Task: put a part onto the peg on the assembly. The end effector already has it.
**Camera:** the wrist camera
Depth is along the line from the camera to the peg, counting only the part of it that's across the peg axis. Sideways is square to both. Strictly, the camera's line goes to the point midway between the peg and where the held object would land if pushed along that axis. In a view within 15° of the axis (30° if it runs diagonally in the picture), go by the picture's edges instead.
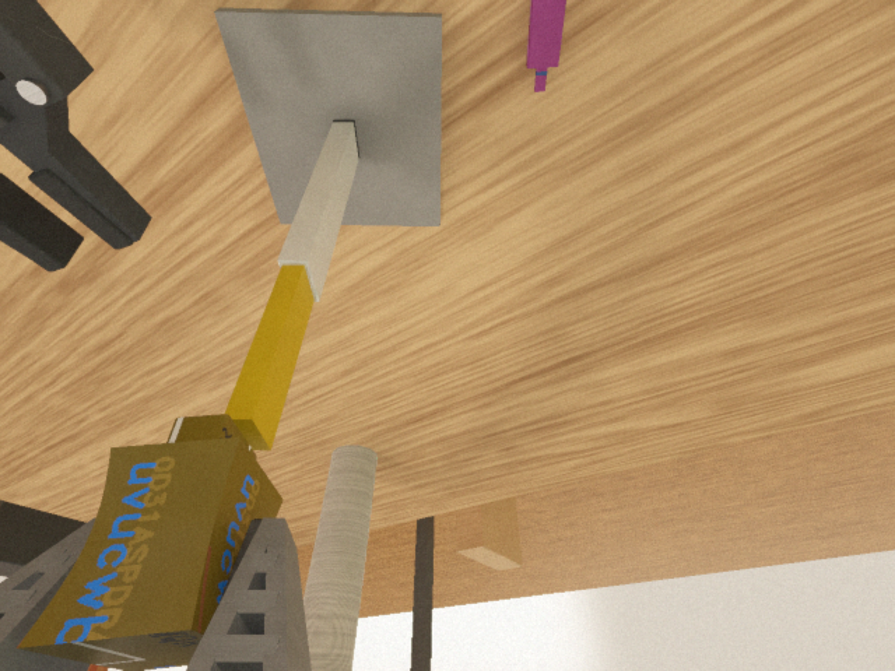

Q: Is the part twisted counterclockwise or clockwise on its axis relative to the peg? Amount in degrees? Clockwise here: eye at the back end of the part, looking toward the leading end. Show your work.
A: Across its leading end, its midline runs from (194, 440) to (244, 436)
Matched to the peg, that would run from (193, 439) to (244, 436)
So it's rolled about 1° counterclockwise
So: counterclockwise, 1°
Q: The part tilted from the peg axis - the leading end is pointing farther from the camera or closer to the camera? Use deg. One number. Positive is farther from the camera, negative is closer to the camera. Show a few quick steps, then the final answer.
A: If it were straight, the part would be seen about 65° from end-on
It's seen about 61° from end-on
Its back end leans 65 - 61 = 4° closer to the camera, so its leading end points farther from the camera
So: 4
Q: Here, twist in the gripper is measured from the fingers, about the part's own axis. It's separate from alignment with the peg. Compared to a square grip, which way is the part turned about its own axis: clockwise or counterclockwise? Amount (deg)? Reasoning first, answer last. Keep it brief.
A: Across its leading end, its midline runs from (194, 440) to (244, 436)
Square in the fingers, that would run from (194, 440) to (244, 436)
So it's rolled about 0°
So: 0°
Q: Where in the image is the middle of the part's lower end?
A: (219, 438)
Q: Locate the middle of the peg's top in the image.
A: (248, 435)
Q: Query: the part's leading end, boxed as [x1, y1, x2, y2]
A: [174, 412, 258, 460]
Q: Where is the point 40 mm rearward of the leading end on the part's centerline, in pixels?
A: (159, 642)
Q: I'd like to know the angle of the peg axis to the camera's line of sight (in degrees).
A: 64°
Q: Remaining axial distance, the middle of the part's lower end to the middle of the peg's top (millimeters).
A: 2.7 mm
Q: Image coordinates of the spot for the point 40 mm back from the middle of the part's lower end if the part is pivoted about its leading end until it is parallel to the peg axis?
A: (140, 644)
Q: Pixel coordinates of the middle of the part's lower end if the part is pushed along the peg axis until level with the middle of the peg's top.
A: (223, 427)
